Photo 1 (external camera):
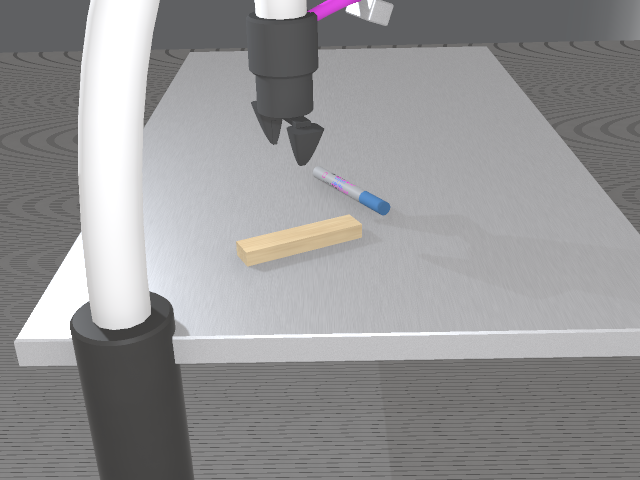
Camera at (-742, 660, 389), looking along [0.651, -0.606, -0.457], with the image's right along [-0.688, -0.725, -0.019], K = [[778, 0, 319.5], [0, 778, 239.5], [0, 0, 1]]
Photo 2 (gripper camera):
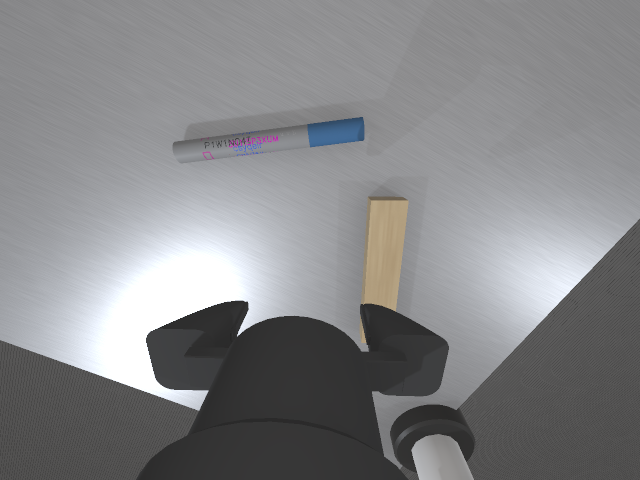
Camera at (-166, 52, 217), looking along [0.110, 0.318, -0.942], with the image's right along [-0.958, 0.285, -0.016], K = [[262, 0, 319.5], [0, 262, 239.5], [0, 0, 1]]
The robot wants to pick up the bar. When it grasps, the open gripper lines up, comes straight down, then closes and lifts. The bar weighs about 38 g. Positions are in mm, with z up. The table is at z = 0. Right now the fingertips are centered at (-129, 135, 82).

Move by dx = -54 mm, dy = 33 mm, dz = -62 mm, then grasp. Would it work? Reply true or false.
false

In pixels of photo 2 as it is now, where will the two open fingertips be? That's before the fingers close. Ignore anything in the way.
(343, 280) and (422, 281)

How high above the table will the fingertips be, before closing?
20 mm
